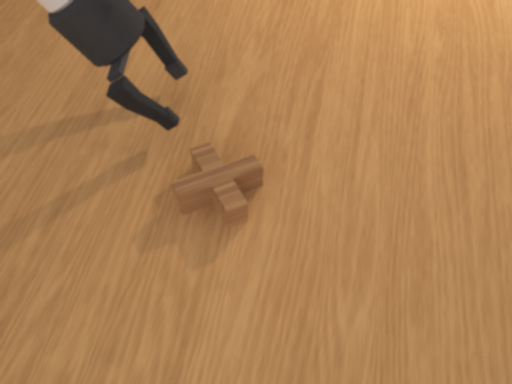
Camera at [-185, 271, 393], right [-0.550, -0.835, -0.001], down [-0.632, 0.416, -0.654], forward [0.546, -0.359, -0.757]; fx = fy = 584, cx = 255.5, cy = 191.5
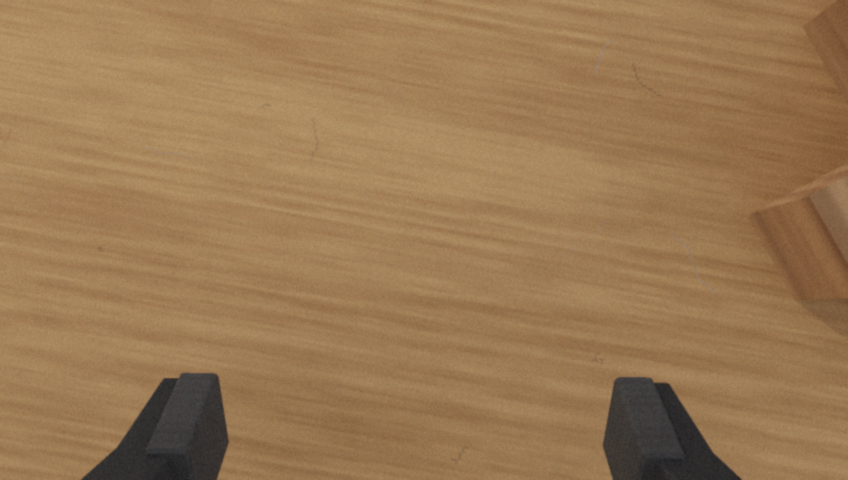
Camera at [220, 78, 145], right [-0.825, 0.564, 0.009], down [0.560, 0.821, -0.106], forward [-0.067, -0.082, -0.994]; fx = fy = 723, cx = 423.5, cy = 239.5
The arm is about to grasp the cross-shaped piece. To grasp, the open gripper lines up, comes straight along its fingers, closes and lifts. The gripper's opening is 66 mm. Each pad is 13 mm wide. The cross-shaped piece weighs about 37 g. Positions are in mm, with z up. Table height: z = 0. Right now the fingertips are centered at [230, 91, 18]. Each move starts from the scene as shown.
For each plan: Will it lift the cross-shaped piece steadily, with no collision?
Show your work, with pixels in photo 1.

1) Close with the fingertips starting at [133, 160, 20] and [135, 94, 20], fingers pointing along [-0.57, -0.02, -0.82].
Open fingertips: [159, 188] and [224, 155]
Their height above the table: 20 mm
Way in: clear.
The fingers overlap it by 9 mm from their tips.
Width at the pads: 50 mm
Once gripped, the pads press on it head-on.
Weight: about 37 g
Center of mass: [218, 184]
The pads can hold that.
Answer: Yes.

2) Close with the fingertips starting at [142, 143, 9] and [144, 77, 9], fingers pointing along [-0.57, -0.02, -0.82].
Open fingertips: [174, 181] and [236, 150]
Their height above the table: 9 mm
Way in: clear.
The fingers overlap it by 19 mm from their tips.
Width at the pads: 21 mm
Once gripped, the pads press on it head-on.
Weight: about 37 g
Center of mass: [218, 184]
The pads can hold that.
Answer: Yes.

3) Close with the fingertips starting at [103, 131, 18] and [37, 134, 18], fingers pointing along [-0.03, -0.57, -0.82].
Open fingertips: [207, 197] and [246, 253]
Their height above the table: 18 mm
Way in: a finger hits the cross-shaped piece at [190, 194].
Answer: No.

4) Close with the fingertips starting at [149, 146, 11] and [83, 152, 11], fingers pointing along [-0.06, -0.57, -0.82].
Open fingertips: [167, 176] and [198, 228]
Their height above the table: 11 mm
Way in: clear.
The fingers overlap it by 12 mm from their tips.
Width at the pads: 18 mm
Once gripped, the pads press on it head-on.
Weight: about 37 g
Center of mass: [218, 184]
The pads can hold that.
Answer: Yes.

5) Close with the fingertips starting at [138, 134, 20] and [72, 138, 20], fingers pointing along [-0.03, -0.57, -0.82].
Open fingertips: [183, 171] and [219, 223]
Their height above the table: 20 mm
Way in: clear.
The fingers overlap it by 9 mm from their tips.
Width at the pads: 20 mm
Once gripped, the pads press on it head-on.
Weight: about 37 g
Center of mass: [218, 184]
The pads can hold that.
Answer: Yes.

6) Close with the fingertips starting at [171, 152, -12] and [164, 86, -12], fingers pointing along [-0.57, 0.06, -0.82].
Open fingertips: [153, 180] and [217, 157]
Their height above the table: -12 mm
Way in: a finger hits the table at [143, 160].
Answer: No.

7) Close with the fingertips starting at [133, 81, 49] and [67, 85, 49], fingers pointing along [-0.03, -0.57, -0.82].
Open fingertips: [237, 127] and [278, 176]
Their height above the table: 49 mm
Way in: clear.
Between the pads: nothing. They close 38 mm to the side of it.
Answer: No.

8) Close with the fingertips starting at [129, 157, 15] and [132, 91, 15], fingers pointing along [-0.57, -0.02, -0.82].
Open fingertips: [165, 192] and [229, 160]
Their height above the table: 15 mm
Way in: clear.
The fingers overlap it by 15 mm from their tips.
Width at the pads: 52 mm
Once gripped, the pads press on it about 10° from head-on.
Weight: about 37 g
Center of mass: [218, 184]
The pads can hold that.
Answer: Yes.
